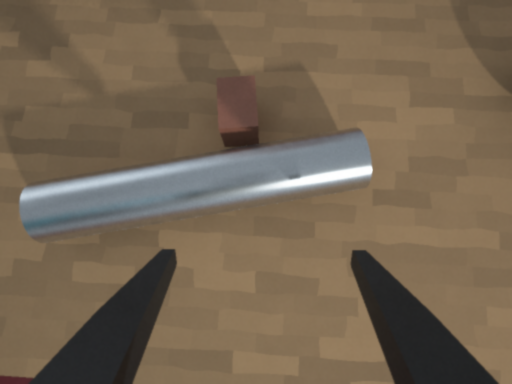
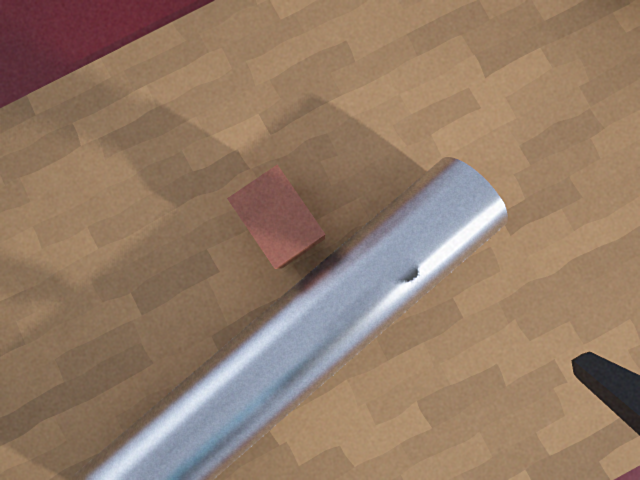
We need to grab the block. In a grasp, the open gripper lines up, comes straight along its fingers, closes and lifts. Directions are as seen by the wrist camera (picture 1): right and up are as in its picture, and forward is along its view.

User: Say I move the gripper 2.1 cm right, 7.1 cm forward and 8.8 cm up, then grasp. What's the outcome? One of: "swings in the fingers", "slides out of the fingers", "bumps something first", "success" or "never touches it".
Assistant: bumps something first

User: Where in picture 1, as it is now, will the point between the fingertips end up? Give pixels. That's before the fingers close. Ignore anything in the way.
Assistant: [292, 104]

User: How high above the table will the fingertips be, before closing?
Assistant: 0.9 cm

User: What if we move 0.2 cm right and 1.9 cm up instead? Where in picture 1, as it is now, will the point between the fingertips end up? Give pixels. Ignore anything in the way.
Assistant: [267, 215]

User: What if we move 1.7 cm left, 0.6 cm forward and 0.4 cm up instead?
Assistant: [227, 246]

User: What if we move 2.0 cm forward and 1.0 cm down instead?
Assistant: [262, 269]

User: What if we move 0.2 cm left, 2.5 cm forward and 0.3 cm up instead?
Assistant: [257, 242]

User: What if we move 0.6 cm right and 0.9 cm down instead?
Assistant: [275, 276]

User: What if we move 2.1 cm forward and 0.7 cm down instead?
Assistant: [262, 262]

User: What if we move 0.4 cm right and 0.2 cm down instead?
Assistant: [271, 260]

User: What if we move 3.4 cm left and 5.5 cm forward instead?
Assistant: [206, 239]
